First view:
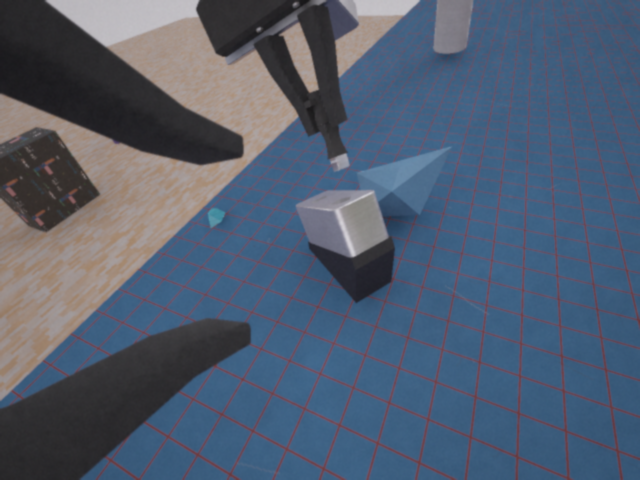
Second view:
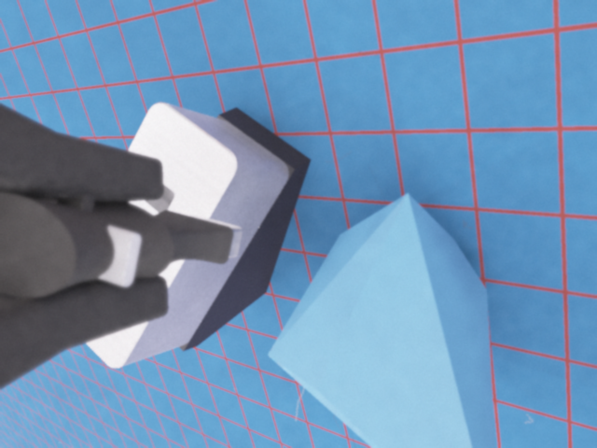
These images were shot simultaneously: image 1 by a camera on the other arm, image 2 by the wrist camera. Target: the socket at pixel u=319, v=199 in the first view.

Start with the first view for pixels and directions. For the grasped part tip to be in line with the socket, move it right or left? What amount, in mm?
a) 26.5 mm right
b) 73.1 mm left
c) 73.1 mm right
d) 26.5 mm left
d
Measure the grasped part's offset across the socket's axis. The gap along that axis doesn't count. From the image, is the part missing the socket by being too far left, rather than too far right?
No
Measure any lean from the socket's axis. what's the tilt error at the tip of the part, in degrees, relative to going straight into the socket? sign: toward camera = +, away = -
+4°
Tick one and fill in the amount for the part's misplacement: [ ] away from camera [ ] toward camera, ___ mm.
Away from camera, 20.4 mm
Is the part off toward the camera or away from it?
away
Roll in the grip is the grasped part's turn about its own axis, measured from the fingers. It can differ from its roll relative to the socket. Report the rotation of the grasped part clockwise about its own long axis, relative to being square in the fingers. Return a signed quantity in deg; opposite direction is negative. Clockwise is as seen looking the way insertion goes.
16
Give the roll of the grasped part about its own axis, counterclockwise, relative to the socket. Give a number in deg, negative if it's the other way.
21
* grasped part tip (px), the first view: (341, 168)
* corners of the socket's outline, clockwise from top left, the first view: (309, 203), (325, 195), (329, 196), (313, 203)
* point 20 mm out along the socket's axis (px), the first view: (310, 176)
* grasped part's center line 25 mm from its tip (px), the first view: (333, 140)
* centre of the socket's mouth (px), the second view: (152, 191)
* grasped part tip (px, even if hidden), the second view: (215, 235)
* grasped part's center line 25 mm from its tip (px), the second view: (160, 238)
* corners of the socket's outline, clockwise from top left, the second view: (141, 166), (176, 194), (163, 217), (129, 188)
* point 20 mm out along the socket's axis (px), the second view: (105, 188)
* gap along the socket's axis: 14.8 mm
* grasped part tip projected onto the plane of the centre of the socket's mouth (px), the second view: (243, 234)
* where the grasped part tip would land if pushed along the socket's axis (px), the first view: (347, 184)
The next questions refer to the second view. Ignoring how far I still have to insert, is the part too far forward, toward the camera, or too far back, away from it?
It's too far forward.
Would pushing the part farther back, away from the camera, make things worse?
No
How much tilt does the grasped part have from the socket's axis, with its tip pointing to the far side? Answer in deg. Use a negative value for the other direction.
4
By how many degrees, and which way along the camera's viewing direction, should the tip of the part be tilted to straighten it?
4° toward the camera
